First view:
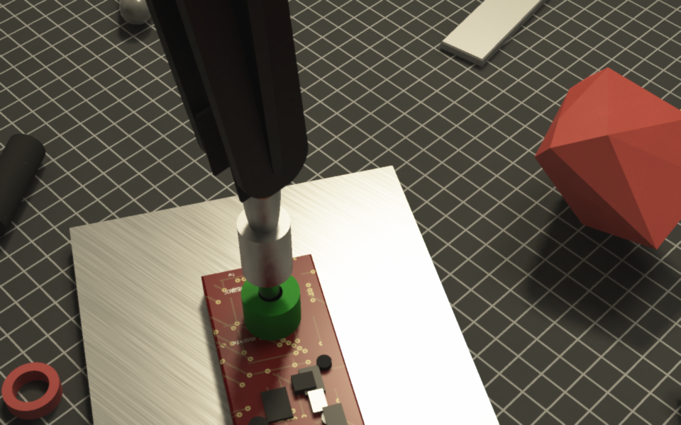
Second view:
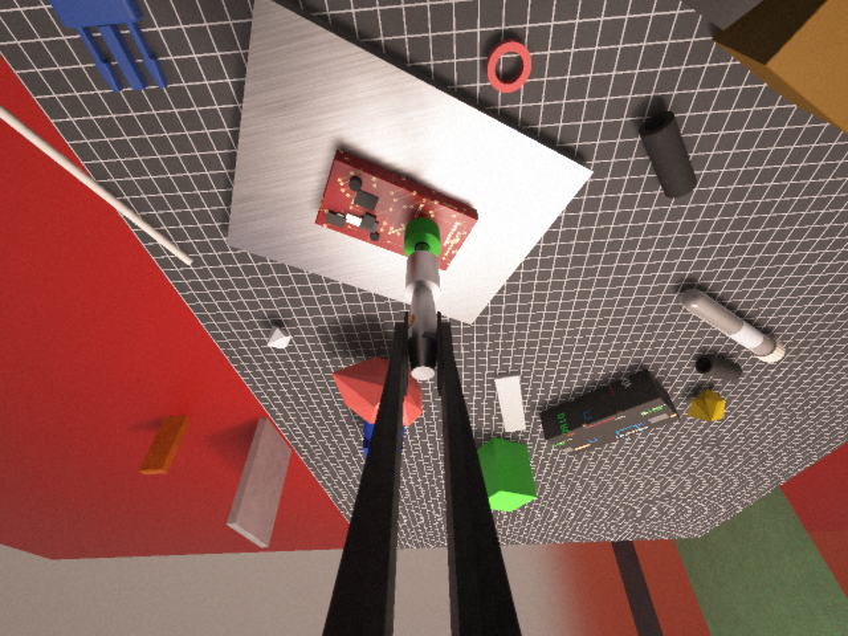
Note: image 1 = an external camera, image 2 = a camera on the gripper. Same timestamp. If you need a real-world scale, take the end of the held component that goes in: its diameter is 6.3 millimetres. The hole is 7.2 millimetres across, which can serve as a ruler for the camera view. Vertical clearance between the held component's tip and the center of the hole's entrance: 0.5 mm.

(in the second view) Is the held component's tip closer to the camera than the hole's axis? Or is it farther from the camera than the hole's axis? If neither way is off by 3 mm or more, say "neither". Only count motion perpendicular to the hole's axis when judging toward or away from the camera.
neither
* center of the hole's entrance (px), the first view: (270, 292)
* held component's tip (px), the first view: (269, 291)
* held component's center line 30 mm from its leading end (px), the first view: (263, 226)
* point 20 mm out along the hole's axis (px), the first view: (266, 250)
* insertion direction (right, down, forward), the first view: [0.00, 0.66, 0.75]
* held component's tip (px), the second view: (422, 248)
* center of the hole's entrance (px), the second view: (422, 248)
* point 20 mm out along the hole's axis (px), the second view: (422, 275)
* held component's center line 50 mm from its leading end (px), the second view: (422, 325)
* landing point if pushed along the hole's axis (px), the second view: (422, 247)
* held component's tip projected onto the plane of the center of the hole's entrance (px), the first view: (269, 292)
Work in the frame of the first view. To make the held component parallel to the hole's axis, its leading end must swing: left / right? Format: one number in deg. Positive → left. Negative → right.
0
